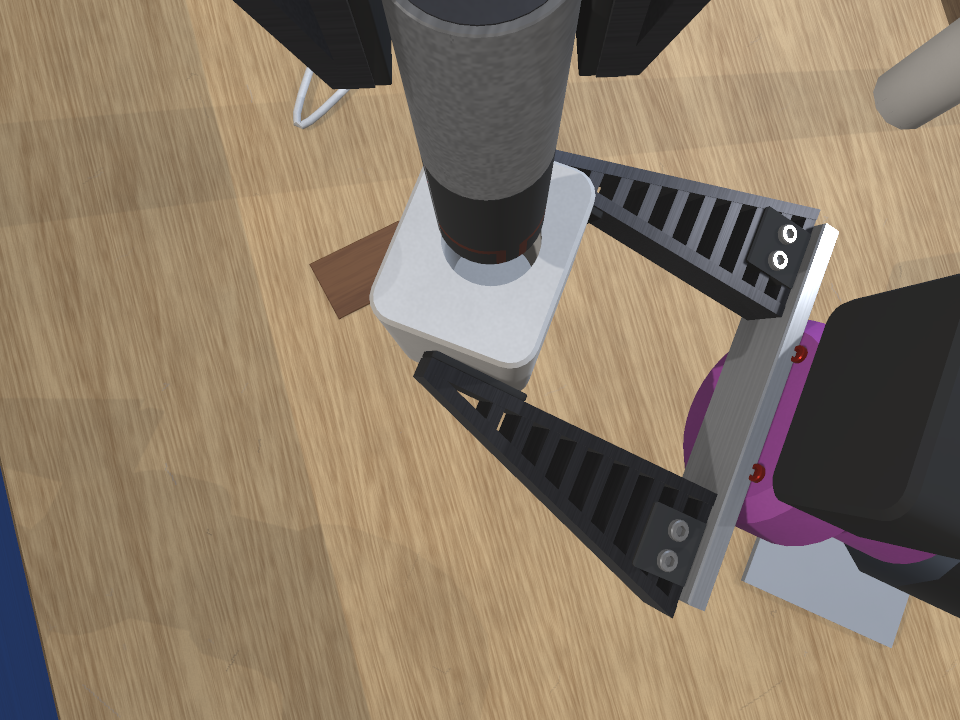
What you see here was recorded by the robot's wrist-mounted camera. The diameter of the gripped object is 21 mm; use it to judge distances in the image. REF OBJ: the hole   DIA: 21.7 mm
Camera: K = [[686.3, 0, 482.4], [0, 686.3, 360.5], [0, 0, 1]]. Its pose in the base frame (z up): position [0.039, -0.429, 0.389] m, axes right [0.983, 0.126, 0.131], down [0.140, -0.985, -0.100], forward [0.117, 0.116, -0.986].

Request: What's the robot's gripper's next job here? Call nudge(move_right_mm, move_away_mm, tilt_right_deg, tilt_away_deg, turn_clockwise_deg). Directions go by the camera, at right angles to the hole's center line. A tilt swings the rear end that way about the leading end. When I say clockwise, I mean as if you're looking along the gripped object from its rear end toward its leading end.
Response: nudge(0.0, 0.0, 0, 0, 0)
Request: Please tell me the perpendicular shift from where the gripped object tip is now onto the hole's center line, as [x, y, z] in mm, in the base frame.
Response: [0.0, 0.0, 0.0]
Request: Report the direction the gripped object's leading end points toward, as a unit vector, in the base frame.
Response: [0.16, -0.04, -0.99]
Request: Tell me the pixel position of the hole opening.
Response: (491, 237)
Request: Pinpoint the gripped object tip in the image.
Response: (490, 213)
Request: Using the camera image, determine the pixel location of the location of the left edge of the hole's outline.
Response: (440, 239)
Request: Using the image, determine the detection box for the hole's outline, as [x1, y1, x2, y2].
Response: [440, 189, 541, 286]
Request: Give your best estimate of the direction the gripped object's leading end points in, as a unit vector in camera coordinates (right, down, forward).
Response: [0.03, 0.16, 0.99]
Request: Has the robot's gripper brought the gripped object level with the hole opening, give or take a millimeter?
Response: no
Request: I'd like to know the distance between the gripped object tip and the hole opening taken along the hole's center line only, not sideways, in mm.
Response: 13.7 mm
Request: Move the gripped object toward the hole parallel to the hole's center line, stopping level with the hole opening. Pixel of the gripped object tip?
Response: (491, 237)
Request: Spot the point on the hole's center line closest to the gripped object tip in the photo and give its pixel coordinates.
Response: (490, 213)
